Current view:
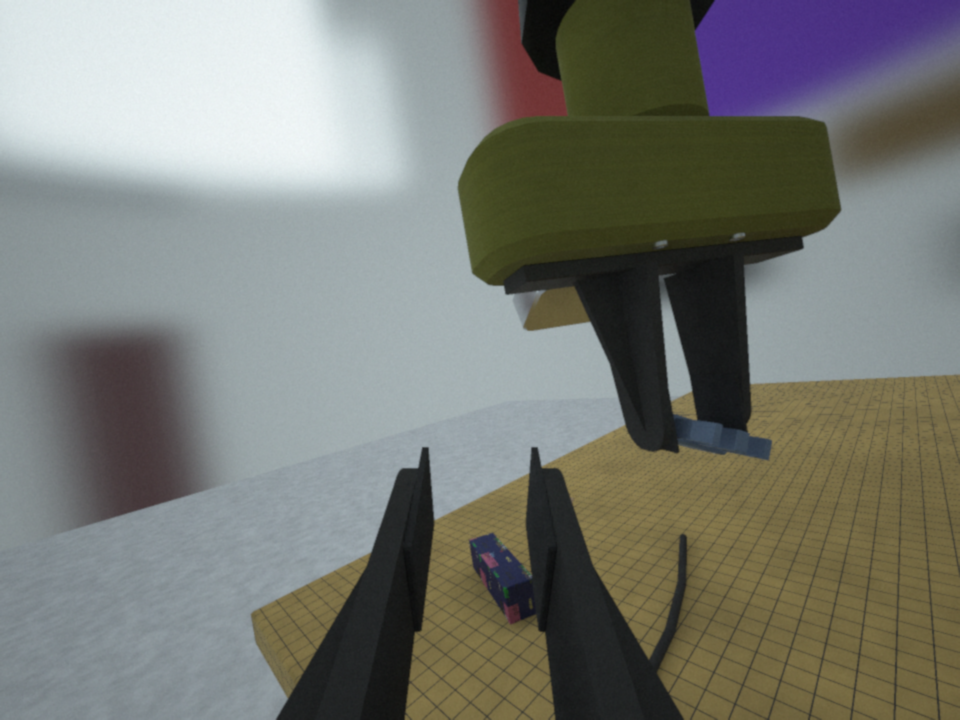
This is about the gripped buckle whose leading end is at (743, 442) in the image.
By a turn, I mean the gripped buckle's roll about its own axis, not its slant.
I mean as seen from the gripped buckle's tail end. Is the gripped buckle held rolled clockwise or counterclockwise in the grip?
counterclockwise
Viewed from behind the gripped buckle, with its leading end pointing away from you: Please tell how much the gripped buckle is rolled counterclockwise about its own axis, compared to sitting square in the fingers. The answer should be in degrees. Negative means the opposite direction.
26
